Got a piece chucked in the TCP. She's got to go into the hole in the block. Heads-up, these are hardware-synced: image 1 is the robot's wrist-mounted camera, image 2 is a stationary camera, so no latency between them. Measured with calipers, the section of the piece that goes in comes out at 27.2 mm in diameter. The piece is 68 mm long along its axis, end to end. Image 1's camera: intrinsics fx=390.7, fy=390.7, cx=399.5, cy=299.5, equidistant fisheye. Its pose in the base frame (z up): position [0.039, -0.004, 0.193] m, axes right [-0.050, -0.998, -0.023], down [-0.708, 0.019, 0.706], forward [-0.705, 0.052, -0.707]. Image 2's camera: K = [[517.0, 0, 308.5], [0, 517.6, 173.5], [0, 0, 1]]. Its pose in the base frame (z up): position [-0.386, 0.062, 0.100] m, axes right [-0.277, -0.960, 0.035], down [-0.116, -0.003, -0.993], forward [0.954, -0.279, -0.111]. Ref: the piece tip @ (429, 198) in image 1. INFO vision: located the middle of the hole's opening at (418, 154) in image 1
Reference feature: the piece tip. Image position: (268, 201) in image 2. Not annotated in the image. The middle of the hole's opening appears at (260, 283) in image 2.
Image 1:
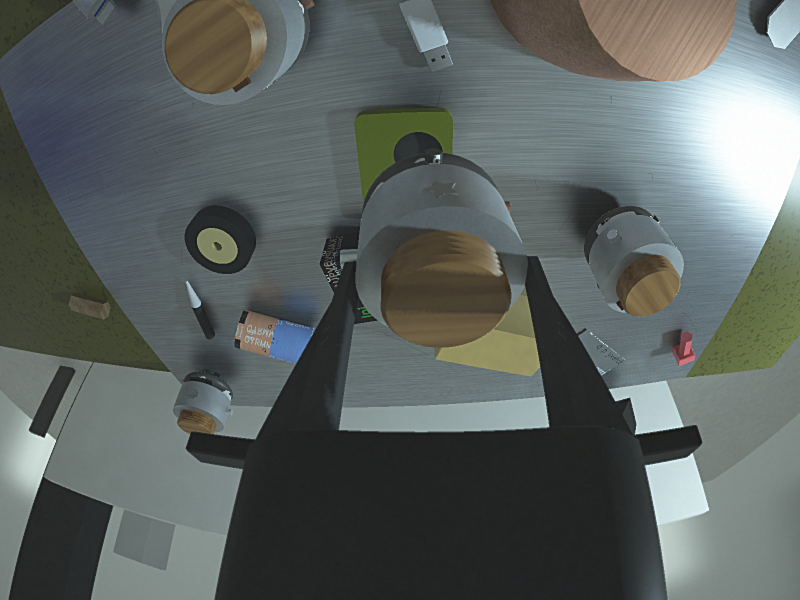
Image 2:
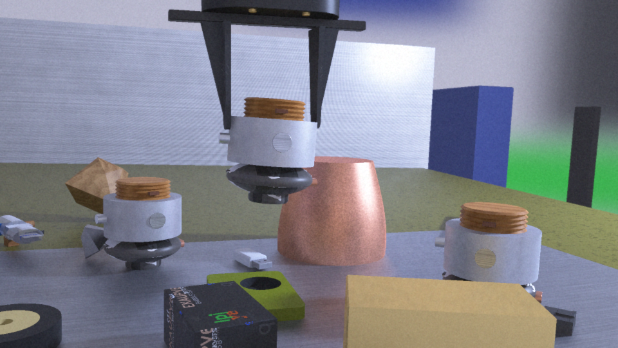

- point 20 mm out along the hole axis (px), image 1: (418, 169)
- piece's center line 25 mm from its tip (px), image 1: (435, 230)
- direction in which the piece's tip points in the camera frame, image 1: [-0.02, -0.70, 0.71]
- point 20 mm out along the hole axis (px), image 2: (261, 254)
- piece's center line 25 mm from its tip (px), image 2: (270, 164)
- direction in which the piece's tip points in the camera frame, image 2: [-0.08, 0.99, 0.09]
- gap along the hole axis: 55.8 mm
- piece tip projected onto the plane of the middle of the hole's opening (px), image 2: (265, 281)
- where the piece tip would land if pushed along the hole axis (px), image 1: (425, 149)

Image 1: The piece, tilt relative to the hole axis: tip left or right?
left

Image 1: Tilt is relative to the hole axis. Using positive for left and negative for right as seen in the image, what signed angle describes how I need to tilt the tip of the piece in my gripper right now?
-3°

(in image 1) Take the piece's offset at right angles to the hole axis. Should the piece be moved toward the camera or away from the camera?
away from the camera

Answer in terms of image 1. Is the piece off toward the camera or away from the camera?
toward the camera

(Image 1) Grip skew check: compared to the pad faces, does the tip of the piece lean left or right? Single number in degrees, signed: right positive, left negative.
-5
